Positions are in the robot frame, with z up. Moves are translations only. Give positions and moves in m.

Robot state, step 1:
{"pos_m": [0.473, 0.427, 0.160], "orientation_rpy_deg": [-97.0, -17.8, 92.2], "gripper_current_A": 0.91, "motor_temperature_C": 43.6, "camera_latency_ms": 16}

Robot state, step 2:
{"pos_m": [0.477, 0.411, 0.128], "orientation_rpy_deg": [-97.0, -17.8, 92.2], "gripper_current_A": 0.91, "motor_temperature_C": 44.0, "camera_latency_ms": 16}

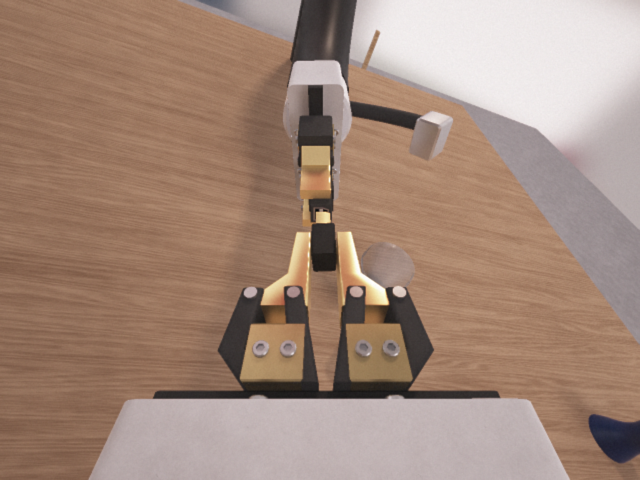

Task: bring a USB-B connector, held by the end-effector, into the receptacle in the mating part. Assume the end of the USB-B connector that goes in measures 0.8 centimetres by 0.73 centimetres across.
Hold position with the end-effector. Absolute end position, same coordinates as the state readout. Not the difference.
[0.477, 0.411, 0.128]
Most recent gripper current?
0.91 A
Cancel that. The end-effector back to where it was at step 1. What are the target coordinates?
[0.473, 0.427, 0.160]
